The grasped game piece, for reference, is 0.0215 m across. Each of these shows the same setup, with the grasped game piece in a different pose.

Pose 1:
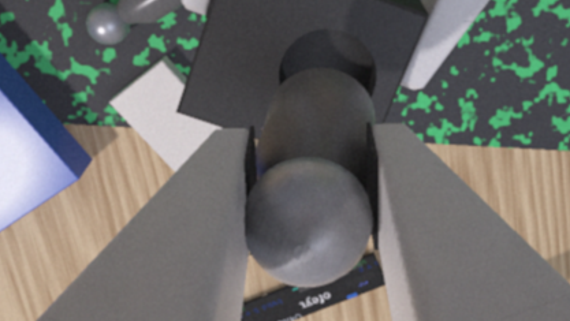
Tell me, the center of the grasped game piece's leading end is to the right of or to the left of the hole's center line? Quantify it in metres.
0.0015 m left
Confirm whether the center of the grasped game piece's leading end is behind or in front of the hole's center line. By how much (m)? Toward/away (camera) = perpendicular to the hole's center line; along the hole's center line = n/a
0.0024 m behind
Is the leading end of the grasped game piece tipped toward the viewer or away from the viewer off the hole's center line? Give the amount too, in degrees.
0°
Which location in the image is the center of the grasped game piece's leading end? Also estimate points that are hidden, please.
[321, 118]

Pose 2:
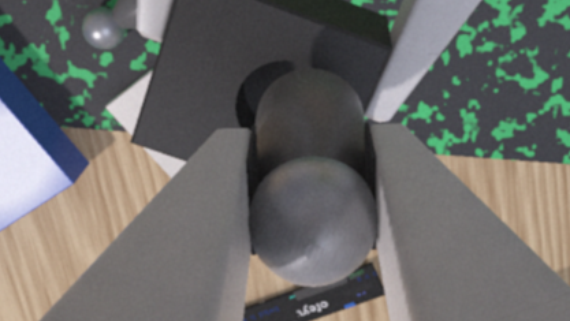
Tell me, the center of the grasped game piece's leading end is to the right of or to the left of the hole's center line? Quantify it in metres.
0.0053 m right
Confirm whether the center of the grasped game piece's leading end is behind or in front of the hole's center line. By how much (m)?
0.0034 m in front
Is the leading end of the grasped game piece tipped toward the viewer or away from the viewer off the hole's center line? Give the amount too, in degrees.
2° away
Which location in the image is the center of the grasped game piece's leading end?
[310, 118]

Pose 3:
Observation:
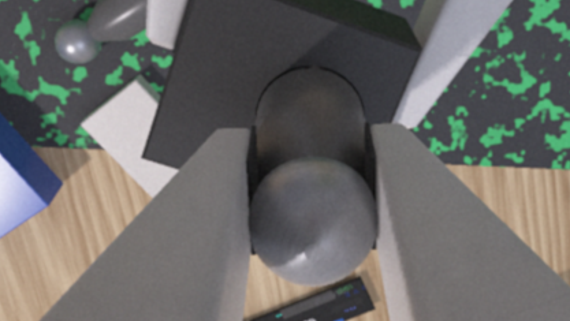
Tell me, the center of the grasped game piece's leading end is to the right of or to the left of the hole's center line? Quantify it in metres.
0.0000 m
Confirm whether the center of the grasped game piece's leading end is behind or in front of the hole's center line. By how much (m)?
0.0000 m
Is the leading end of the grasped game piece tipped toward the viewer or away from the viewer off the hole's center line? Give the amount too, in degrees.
0°
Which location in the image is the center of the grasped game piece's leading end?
[310, 118]

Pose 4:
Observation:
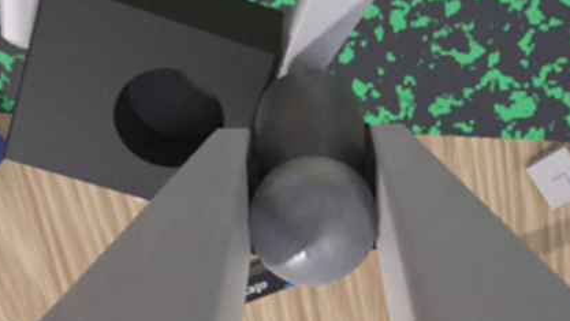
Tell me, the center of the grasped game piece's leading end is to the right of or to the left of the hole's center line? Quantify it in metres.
0.0275 m right
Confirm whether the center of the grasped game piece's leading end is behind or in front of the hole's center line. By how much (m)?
0.0073 m in front
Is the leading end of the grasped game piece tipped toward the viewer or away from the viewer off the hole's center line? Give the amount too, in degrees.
4° away
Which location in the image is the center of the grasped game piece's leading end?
[310, 118]

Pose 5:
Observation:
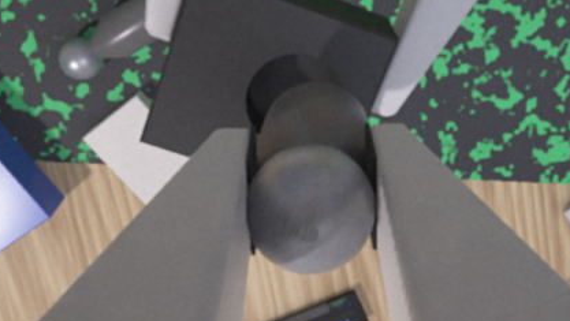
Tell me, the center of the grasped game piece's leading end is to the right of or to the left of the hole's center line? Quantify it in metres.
0.0043 m right
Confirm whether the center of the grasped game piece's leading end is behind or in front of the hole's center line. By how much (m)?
0.0021 m behind
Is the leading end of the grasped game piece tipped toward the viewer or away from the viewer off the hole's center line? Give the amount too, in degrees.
4° away
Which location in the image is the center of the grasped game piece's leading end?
[316, 133]

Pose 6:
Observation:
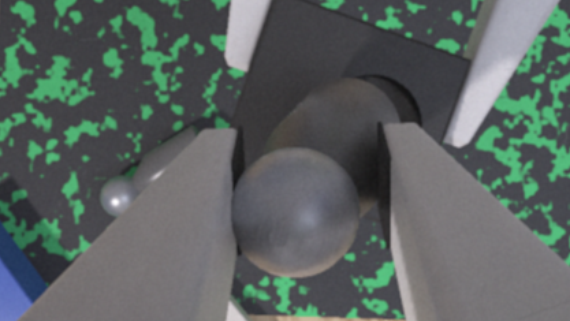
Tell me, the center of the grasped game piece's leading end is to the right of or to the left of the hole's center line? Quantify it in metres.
0.0060 m left
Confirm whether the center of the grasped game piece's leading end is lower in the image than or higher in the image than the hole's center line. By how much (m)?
0.0007 m lower
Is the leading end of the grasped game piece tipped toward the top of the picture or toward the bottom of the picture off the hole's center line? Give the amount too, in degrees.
15° up
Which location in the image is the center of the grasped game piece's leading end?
[348, 128]

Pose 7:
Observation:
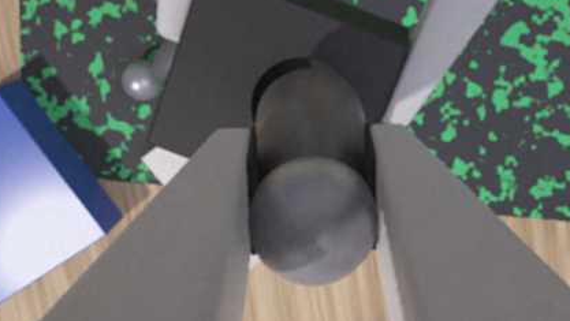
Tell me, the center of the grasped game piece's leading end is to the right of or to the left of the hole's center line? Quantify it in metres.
0.0028 m right
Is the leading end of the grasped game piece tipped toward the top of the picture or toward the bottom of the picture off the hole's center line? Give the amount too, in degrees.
6° up
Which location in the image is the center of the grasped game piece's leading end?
[310, 118]

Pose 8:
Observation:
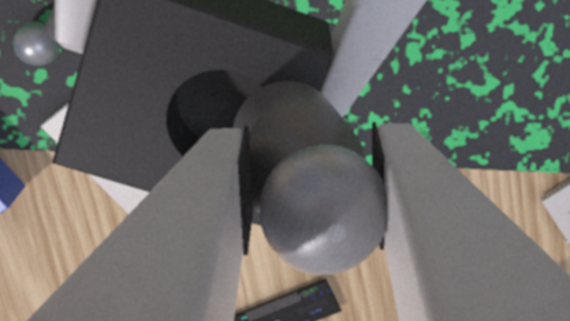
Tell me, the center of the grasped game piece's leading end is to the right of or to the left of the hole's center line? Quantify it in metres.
0.0131 m right
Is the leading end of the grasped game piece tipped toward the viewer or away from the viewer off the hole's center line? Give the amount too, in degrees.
7° away
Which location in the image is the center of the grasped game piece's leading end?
[286, 132]
